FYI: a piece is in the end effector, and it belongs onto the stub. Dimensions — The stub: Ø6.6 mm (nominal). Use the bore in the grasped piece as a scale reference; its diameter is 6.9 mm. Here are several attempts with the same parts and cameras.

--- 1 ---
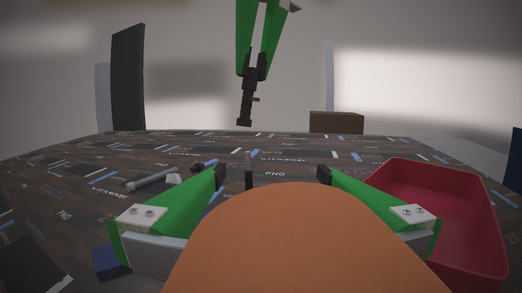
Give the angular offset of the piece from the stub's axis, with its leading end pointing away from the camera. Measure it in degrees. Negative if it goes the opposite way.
-5.8

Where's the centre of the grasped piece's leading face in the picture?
(243, 126)

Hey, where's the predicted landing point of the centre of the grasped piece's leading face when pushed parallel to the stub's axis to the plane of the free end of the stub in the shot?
(244, 152)

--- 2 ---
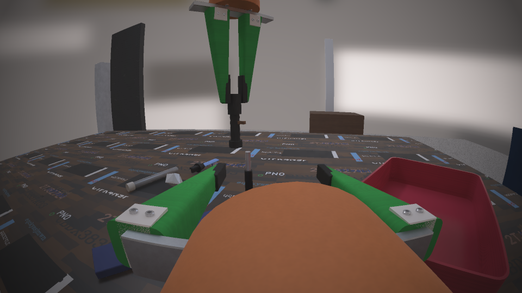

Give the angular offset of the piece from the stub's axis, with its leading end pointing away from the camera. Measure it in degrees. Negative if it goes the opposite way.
0.0

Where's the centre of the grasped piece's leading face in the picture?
(235, 146)

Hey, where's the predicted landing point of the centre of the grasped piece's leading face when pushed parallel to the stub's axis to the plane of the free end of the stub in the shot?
(235, 147)

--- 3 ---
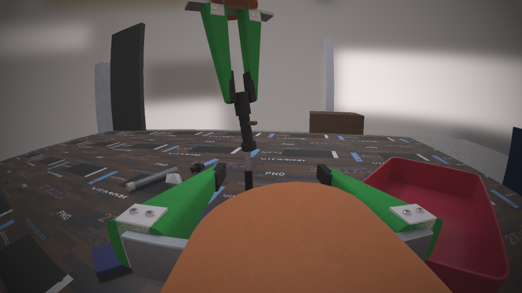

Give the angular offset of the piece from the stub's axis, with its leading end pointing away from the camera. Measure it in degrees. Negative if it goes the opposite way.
5.2

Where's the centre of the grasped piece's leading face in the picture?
(249, 149)

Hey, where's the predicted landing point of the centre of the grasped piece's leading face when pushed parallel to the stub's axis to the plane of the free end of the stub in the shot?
(249, 151)
